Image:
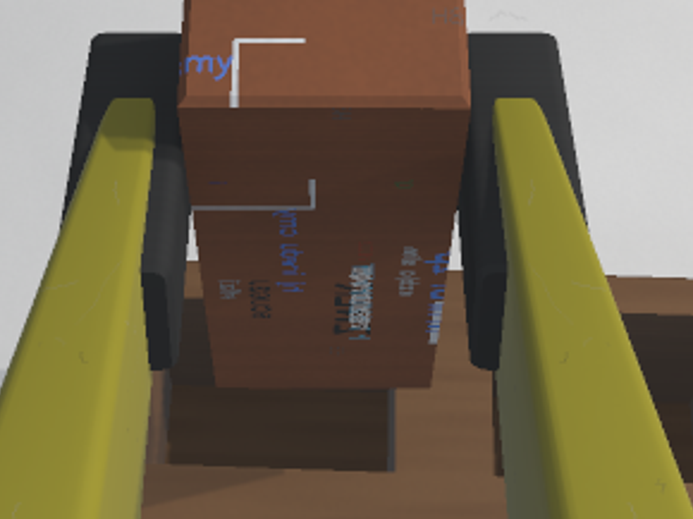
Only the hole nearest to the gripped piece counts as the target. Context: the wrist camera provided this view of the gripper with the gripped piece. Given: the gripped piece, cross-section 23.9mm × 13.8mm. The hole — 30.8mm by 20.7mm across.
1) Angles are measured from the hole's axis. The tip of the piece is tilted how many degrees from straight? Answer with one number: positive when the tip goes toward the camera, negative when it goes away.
+2°
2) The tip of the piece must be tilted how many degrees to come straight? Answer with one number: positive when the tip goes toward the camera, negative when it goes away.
-2°
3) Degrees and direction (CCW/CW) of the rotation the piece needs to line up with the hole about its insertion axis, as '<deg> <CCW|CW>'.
2 CW
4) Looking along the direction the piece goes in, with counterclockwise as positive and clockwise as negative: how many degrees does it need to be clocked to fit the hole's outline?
-2°
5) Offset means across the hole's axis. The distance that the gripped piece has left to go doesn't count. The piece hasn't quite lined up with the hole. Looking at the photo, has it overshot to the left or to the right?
It has overshot to the right.
